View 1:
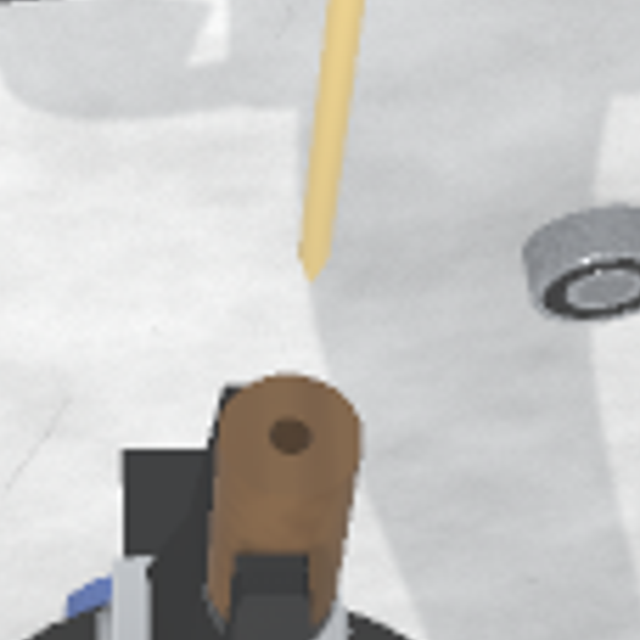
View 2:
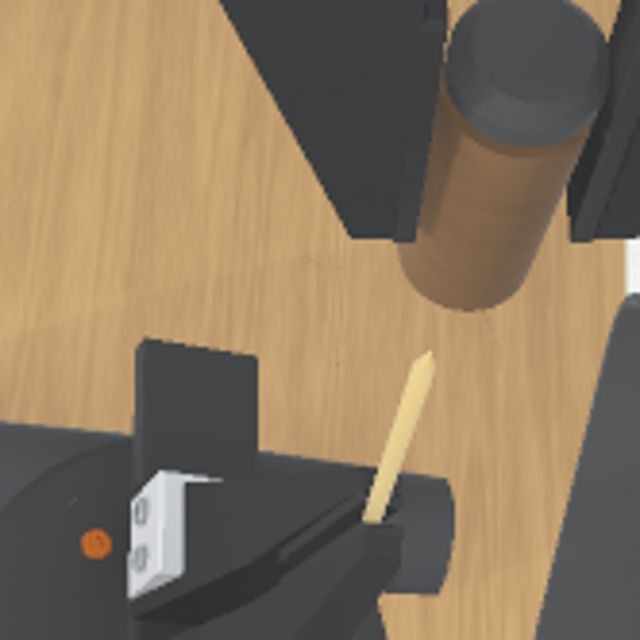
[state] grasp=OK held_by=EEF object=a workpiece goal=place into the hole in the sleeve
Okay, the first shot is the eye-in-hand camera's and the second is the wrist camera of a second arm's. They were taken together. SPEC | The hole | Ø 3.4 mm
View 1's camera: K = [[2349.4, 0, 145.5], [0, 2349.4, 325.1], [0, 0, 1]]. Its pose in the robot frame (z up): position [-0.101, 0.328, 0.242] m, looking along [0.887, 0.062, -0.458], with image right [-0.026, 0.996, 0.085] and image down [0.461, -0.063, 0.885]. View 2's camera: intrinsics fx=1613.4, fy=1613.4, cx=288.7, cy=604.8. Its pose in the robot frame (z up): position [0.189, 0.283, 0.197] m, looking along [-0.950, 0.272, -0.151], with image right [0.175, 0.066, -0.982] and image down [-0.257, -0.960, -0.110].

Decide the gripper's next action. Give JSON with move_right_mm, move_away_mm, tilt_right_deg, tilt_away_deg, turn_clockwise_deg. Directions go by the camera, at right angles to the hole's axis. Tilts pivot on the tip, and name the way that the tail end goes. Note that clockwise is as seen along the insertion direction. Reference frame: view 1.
{"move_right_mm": 0.0, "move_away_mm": 0.0, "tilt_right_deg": 0, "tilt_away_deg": 0, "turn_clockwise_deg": 0}
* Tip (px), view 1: [310, 281]
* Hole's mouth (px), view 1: [290, 434]
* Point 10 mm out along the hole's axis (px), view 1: [299, 366]
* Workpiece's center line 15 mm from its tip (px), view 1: [327, 151]
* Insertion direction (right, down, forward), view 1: [-0.02, 0.56, 0.83]
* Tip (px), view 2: [429, 353]
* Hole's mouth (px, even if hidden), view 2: [464, 249]
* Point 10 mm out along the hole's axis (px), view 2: [446, 302]
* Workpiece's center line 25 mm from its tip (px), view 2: [397, 445]
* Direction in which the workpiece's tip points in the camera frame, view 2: [0.06, -0.27, -0.96]
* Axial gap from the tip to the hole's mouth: 21 mm
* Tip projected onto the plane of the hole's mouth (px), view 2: [464, 249]
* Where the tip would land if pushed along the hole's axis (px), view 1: [290, 434]
